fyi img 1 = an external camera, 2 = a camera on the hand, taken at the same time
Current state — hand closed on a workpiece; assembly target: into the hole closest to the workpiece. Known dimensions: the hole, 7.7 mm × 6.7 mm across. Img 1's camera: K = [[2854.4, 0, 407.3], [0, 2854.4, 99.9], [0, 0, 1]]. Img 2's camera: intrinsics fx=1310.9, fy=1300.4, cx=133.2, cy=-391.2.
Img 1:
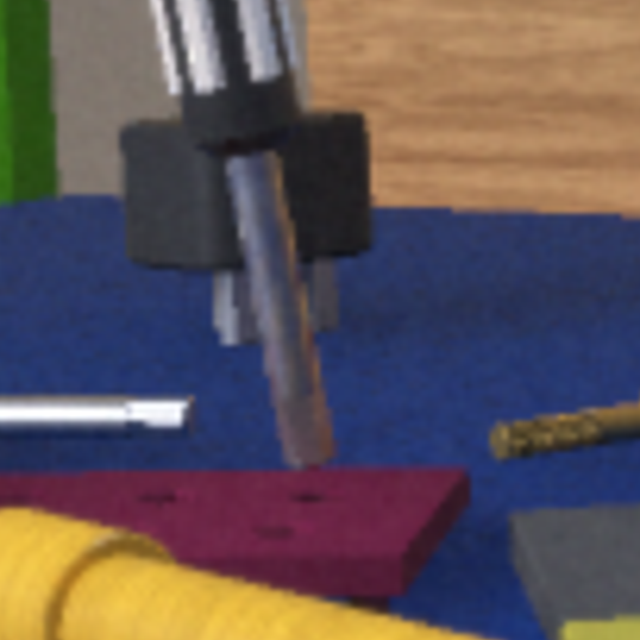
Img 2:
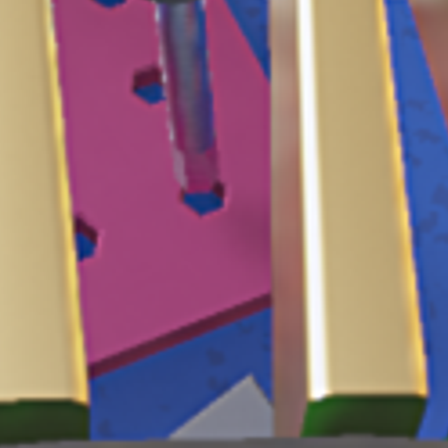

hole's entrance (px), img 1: (317, 495)
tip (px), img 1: (312, 462)
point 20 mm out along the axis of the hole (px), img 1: (310, 351)
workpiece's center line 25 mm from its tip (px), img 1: (276, 286)
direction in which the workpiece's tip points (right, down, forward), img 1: [0.19, 0.98, 0.10]
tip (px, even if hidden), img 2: (197, 176)
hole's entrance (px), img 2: (204, 191)
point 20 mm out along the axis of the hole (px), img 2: (211, 119)
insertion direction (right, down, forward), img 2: [-0.02, 0.81, 0.58]
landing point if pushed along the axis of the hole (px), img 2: (196, 193)
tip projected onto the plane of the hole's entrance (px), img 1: (313, 497)
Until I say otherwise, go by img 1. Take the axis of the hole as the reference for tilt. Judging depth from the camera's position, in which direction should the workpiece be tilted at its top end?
Away from the camera's position
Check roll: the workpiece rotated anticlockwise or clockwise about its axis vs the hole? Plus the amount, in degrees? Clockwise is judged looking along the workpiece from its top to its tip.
20° clockwise
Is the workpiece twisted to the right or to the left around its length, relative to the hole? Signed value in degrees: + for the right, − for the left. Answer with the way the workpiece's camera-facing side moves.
-20
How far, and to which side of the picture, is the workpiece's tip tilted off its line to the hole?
8° to the right
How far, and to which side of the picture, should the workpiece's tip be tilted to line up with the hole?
8° to the left
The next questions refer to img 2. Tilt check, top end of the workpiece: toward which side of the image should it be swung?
Right
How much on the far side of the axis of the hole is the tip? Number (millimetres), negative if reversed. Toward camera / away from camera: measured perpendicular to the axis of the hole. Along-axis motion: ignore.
-0.5
